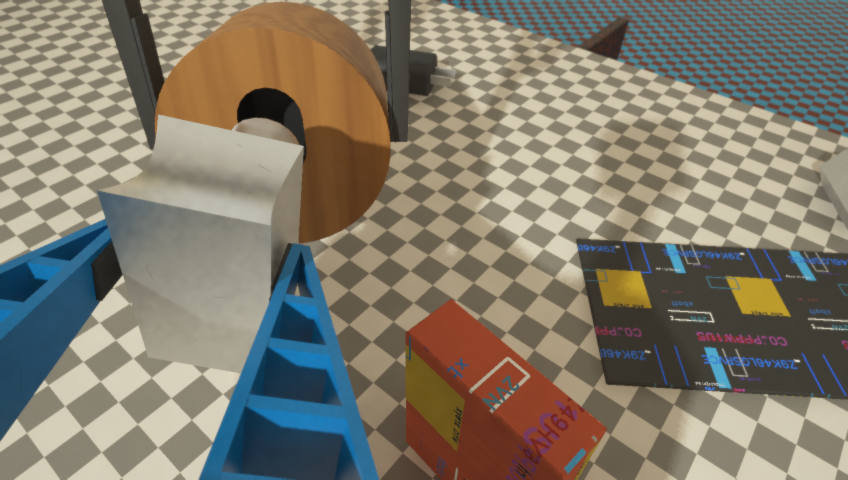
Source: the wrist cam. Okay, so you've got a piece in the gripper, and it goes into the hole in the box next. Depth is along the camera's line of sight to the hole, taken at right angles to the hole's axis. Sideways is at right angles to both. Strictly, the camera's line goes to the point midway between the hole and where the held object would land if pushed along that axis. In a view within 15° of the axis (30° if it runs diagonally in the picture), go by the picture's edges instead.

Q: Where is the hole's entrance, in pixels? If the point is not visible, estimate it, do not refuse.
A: (272, 134)
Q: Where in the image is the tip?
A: (267, 161)
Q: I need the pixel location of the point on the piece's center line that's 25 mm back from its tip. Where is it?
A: (238, 220)
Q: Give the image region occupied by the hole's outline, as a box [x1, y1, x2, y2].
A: [237, 88, 306, 176]
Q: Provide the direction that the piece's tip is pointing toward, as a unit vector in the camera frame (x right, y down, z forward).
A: [0.08, -0.70, 0.71]
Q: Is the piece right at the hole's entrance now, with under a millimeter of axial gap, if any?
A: no
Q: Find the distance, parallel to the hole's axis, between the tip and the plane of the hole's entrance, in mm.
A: 28.3 mm
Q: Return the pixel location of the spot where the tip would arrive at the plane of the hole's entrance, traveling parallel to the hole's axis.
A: (281, 125)
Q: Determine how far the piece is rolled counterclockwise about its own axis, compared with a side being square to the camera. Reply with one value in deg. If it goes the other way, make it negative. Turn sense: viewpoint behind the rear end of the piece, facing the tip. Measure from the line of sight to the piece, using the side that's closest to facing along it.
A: 19
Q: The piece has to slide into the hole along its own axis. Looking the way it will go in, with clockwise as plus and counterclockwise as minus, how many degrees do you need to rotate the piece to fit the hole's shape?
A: -12°
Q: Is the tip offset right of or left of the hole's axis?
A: right
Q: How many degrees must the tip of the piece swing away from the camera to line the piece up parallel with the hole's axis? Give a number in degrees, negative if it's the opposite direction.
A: 15
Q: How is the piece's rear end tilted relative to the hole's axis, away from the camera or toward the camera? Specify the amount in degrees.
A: 15 deg away
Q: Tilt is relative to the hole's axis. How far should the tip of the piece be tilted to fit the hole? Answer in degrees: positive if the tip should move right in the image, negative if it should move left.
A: -2°
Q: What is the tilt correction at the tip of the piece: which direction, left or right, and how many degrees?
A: Left, 2°
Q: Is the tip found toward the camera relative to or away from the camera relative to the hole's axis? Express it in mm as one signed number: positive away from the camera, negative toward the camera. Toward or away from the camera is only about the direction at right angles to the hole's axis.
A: -4.1
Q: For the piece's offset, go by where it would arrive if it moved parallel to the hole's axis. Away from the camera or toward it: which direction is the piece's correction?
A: Away from the camera.
